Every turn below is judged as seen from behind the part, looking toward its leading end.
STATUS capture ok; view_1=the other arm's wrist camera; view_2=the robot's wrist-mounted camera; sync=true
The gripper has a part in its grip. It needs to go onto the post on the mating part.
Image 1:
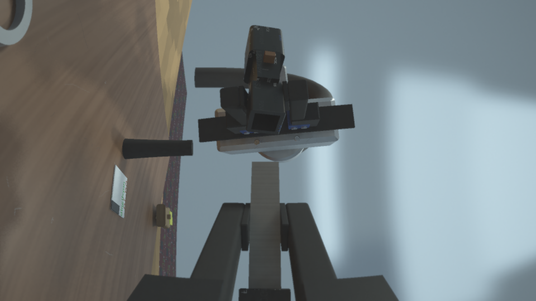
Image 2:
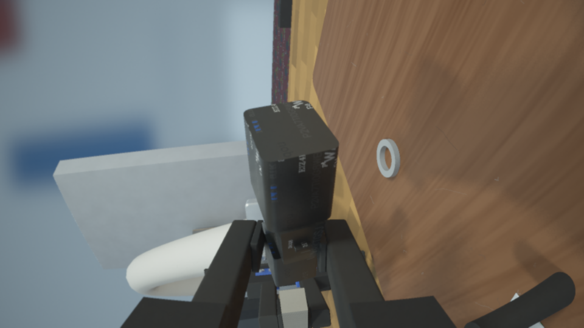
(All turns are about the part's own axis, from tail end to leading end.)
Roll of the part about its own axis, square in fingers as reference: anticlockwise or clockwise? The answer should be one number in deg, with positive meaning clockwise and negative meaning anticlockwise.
-17.9
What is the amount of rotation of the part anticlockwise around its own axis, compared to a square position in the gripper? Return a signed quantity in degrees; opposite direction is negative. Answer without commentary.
17.9
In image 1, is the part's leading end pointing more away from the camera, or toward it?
Toward
